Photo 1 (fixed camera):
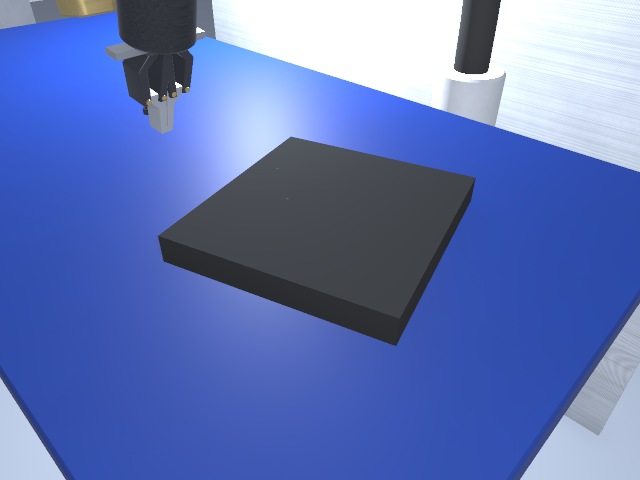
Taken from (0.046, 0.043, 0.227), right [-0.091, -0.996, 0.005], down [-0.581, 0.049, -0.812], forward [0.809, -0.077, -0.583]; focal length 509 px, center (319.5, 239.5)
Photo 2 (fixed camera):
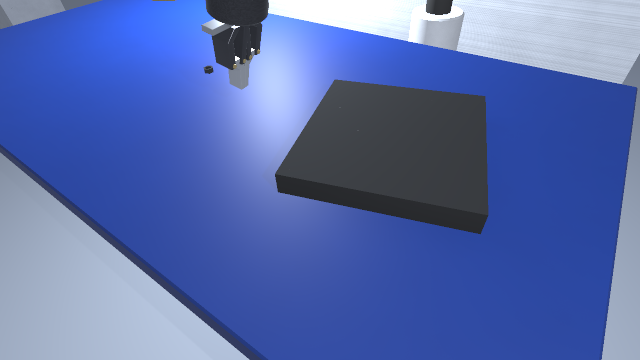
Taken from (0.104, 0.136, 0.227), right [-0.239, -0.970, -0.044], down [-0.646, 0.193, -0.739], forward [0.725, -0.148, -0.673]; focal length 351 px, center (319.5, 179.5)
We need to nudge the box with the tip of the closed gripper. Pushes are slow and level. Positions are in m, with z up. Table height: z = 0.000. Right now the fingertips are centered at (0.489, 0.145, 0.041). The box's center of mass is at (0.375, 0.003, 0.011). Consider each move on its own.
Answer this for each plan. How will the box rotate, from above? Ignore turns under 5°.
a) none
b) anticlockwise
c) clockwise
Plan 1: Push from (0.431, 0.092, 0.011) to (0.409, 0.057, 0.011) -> a
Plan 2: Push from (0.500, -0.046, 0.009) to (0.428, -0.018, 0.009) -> a
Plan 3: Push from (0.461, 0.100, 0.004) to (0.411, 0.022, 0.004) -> c
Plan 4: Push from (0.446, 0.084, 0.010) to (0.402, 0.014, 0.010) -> c
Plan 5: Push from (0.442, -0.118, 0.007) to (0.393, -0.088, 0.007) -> c
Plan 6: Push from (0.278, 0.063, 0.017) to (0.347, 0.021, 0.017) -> a
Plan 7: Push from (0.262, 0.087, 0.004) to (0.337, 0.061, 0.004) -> c
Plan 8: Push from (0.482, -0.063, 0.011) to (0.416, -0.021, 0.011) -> a
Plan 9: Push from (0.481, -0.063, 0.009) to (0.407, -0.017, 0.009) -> a
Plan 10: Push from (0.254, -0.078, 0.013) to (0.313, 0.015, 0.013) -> c
